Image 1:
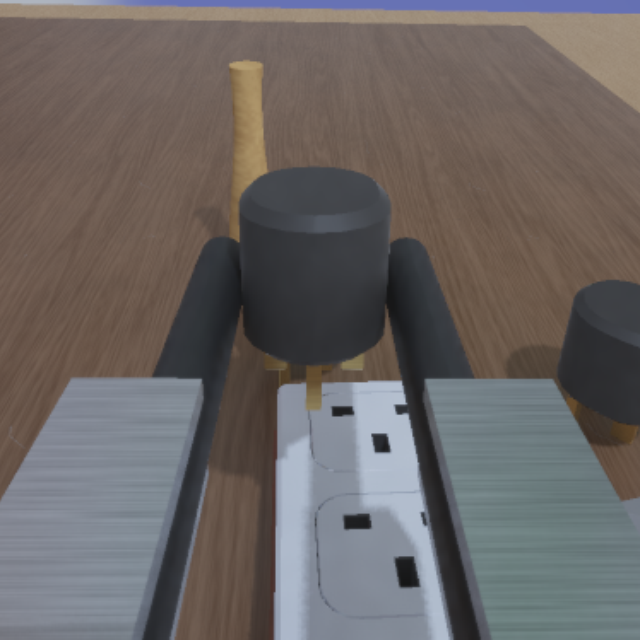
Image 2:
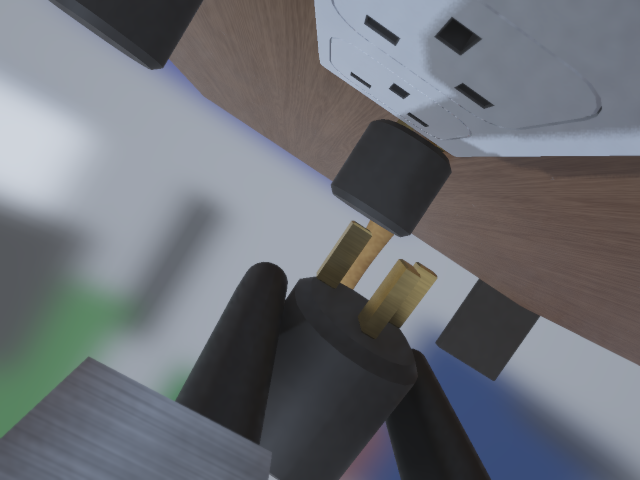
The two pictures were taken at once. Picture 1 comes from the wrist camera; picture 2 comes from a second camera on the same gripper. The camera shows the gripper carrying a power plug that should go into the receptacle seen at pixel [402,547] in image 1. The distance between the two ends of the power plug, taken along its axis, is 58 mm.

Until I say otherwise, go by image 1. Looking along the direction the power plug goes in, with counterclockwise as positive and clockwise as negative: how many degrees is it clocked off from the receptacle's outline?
-3°
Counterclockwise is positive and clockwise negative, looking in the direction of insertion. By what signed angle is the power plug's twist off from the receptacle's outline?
-3°
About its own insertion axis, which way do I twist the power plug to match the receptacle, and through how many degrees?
Counterclockwise, through 3 degrees.
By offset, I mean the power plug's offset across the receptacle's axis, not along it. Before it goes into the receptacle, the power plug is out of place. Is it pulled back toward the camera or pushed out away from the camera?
Pushed out
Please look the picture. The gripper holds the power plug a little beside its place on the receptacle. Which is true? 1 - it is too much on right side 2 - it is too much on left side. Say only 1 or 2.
2
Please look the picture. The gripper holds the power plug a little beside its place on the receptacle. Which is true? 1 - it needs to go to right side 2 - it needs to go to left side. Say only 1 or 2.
1
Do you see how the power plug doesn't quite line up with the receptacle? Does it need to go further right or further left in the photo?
It needs to go further right.
